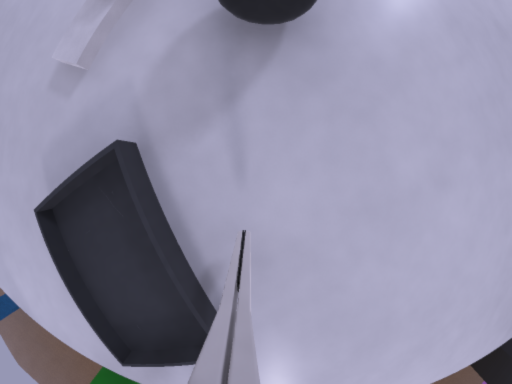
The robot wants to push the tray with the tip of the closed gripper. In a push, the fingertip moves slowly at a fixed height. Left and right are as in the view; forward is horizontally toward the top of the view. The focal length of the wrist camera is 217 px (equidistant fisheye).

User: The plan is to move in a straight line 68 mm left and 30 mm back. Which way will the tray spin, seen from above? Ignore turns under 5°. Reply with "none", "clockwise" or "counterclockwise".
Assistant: none

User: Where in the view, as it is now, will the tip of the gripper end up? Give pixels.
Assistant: (146, 272)

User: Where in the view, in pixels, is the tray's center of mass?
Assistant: (120, 277)

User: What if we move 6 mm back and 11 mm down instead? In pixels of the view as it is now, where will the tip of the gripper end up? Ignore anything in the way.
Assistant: (246, 239)

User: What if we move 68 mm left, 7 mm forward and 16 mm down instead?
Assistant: (149, 215)
